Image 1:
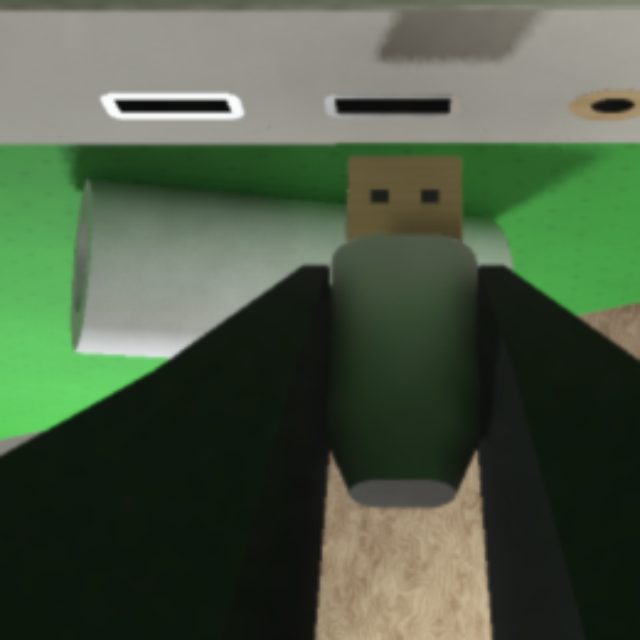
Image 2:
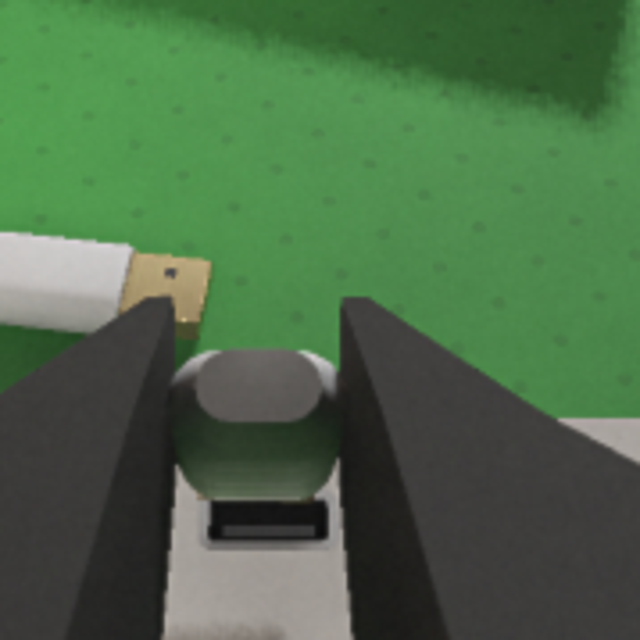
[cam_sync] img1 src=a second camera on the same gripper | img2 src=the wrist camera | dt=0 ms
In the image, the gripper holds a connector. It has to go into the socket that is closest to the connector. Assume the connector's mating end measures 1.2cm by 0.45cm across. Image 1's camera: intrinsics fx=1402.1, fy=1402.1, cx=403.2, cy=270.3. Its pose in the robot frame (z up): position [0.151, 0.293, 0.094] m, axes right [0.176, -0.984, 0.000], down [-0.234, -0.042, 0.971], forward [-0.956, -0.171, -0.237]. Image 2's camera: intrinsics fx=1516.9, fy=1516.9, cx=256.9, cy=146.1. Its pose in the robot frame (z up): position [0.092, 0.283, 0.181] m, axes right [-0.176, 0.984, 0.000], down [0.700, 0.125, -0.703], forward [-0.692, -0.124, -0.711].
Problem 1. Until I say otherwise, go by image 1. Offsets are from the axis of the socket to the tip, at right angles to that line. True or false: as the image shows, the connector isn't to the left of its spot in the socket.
True

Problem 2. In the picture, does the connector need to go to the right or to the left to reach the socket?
It needs to go to the left.

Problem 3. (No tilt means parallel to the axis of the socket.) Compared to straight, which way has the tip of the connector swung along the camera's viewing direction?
Away from the camera

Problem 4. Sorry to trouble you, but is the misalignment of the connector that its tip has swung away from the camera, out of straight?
Yes

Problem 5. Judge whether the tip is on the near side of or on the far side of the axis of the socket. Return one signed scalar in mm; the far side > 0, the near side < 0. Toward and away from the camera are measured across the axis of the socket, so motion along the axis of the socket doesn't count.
0.5

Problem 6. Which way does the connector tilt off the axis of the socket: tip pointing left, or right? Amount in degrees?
0°
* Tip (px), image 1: (405, 168)
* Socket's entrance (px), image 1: (393, 105)
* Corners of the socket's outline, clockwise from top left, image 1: (333, 97), (451, 97), (450, 113), (336, 114)
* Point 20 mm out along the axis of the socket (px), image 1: (392, 285)
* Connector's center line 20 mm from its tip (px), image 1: (403, 323)
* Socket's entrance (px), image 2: (268, 519)
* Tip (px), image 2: (255, 479)
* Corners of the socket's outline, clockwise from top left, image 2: (208, 498), (327, 498), (329, 541), (207, 541)
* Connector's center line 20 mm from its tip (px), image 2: (257, 436)
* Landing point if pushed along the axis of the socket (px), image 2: (255, 515)
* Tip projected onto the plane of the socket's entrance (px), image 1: (405, 107)
